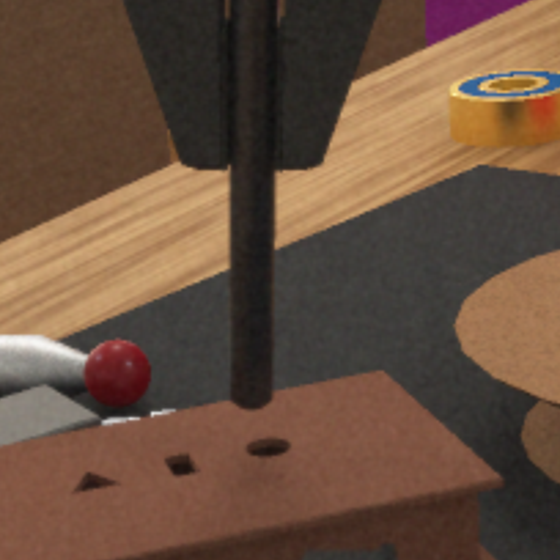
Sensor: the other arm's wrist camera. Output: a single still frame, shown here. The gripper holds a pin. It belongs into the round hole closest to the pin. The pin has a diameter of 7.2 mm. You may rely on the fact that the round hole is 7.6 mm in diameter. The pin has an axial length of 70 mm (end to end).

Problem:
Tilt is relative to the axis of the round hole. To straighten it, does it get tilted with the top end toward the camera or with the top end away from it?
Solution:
Top away
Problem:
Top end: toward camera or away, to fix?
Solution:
away
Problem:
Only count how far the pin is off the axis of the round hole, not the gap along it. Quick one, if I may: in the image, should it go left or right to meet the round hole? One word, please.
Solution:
right
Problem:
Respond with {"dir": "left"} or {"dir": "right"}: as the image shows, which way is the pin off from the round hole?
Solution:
{"dir": "left"}
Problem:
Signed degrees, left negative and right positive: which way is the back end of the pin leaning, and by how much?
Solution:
+5°
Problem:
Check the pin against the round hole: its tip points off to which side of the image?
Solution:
Left
